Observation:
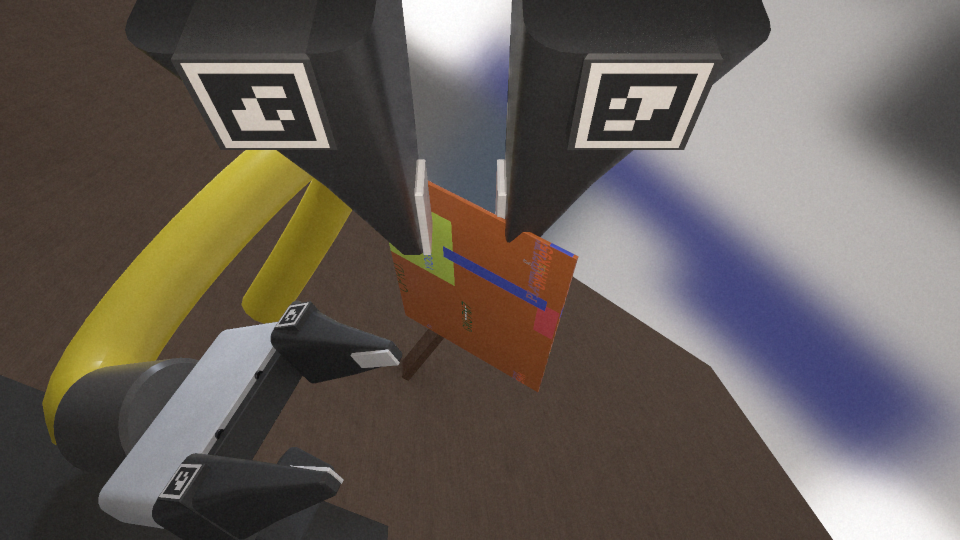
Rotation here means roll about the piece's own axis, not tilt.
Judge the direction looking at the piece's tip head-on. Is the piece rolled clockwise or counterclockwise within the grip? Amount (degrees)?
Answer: 31.7° counterclockwise

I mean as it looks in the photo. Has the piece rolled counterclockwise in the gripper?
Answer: No
